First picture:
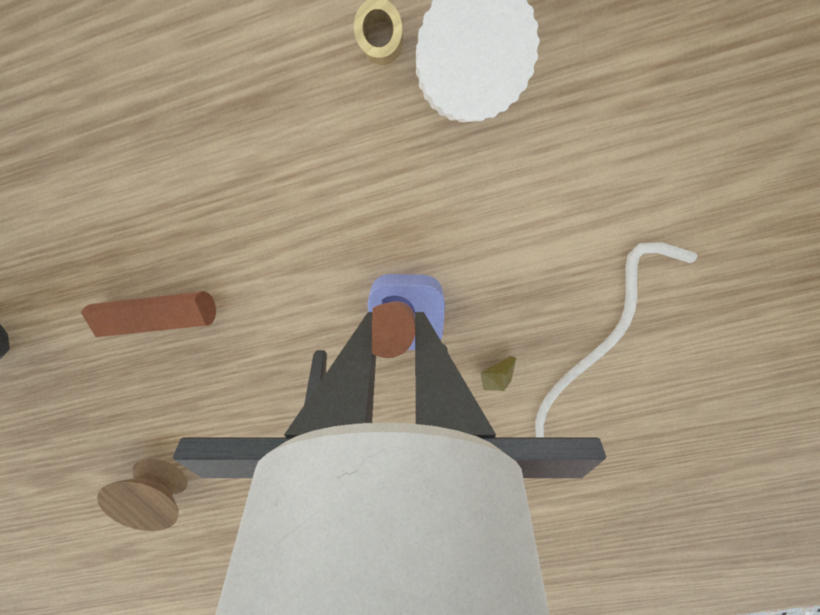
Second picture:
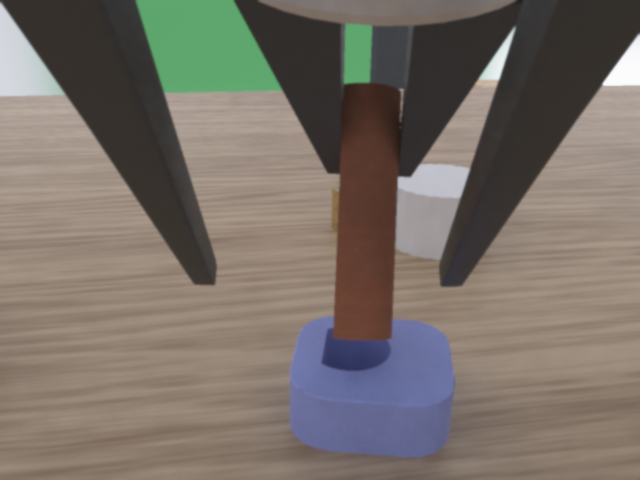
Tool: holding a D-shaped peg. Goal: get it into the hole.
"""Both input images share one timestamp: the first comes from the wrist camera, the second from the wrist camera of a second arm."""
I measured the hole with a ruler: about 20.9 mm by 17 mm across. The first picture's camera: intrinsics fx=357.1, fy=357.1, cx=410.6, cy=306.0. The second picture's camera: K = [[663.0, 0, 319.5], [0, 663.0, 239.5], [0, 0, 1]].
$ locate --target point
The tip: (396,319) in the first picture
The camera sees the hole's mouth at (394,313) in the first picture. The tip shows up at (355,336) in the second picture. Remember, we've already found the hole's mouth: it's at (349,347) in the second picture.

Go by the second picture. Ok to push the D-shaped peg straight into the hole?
Not yet. Swing the D-shaped peg's tail end 25 degrees towards the camera, pivoting on its tip. Move the D-shaped peg 1.2 mm left and 1.0 mm away from the camera. Then push it straight in.
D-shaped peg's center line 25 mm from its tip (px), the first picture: (394,322)
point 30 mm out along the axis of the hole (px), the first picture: (391,345)
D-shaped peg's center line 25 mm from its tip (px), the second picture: (359,236)
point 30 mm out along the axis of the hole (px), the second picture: (354,238)
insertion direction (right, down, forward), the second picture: [-0.02, 0.92, 0.40]
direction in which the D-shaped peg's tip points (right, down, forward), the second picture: [-0.04, 1.00, -0.03]
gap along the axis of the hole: 4.1 mm
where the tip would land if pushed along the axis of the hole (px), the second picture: (354,349)
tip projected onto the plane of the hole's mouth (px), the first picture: (397,315)
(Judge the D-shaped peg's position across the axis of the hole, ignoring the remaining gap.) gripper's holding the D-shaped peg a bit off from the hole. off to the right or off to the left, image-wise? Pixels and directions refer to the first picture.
to the right
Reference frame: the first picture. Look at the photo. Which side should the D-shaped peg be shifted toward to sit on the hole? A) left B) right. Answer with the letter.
A
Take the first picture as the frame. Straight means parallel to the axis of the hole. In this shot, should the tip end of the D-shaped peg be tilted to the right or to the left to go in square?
It should be tilted to the left.
